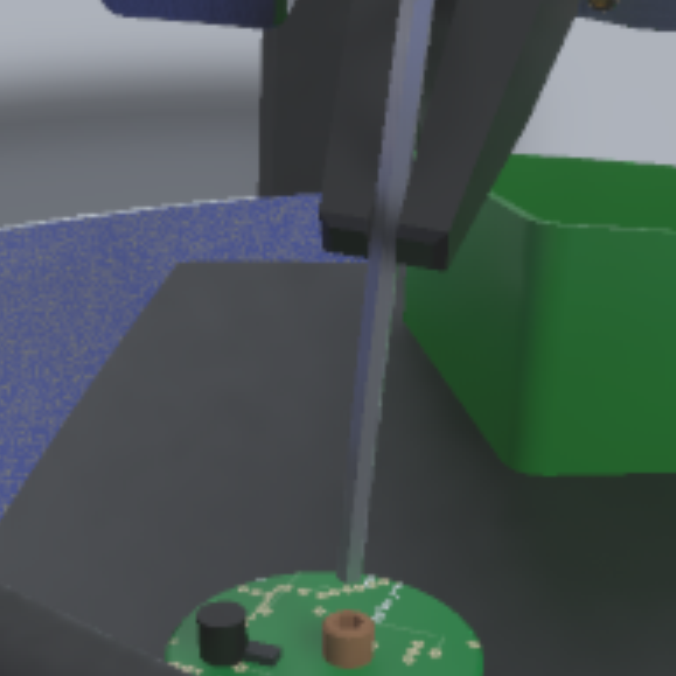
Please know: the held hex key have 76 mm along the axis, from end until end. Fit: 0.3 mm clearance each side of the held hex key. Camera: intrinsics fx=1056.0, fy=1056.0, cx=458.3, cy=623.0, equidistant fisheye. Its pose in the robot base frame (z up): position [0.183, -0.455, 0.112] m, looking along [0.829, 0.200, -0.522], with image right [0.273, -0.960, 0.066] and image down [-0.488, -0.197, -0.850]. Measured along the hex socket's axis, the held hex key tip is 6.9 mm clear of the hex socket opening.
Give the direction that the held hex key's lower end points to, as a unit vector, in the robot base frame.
[0.13, 0.12, -0.99]
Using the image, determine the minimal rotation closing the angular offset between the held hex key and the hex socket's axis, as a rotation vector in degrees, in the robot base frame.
[-7, 7, 0]
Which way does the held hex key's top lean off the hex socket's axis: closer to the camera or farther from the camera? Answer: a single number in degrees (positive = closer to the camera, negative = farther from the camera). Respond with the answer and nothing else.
+9
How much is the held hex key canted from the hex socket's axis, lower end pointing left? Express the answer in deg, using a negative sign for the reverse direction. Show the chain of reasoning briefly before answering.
Lower end at (348, 577)
50 mm back along its center line: (390, 209)
If it were straight, that would be at (359, 190)
The difference has a component of 30.0 px right
At about 9.18 px/mm, that's 30.0 / 9.18 = 3.3 mm
Its top leans asin(3.3 / 50) = 4° that way, so its lower end points left
So: +4
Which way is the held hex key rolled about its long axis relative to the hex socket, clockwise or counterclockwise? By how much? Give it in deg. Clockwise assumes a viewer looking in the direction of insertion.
Unclear from this view: probably between 5 deg clockwise and 55 deg counterclockwise. A closer look or another angle would help.
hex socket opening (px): (348, 621)
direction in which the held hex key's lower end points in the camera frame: [-0.14, 0.75, 0.64]
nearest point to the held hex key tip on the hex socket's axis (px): (349, 577)
